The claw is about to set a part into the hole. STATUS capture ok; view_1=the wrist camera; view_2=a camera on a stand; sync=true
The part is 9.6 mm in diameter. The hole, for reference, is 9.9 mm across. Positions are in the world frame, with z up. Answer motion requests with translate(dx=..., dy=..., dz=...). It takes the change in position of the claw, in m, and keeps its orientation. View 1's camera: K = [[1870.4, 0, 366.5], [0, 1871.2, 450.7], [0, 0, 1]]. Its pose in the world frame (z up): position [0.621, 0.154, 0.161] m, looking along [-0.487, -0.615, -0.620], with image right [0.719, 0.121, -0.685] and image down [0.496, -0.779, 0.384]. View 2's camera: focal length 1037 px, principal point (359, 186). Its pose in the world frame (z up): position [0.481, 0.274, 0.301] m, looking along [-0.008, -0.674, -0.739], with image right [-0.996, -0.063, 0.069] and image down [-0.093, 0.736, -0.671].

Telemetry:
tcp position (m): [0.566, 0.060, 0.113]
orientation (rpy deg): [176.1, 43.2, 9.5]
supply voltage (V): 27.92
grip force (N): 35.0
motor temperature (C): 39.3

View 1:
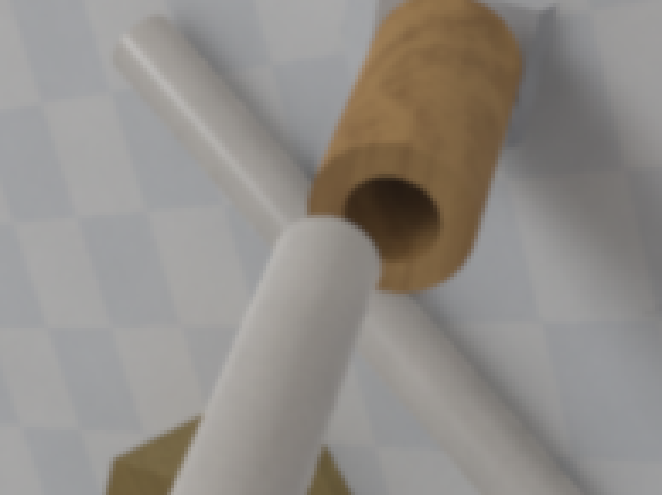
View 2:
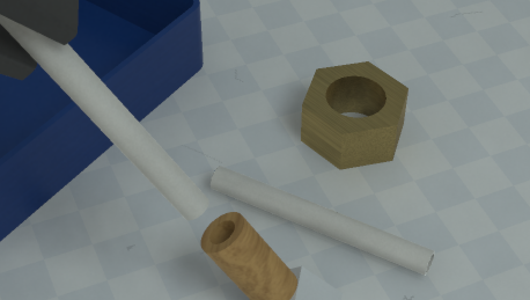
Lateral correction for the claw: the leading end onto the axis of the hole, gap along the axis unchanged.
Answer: translate(dx=0.003, dy=-0.006, dz=-0.002)
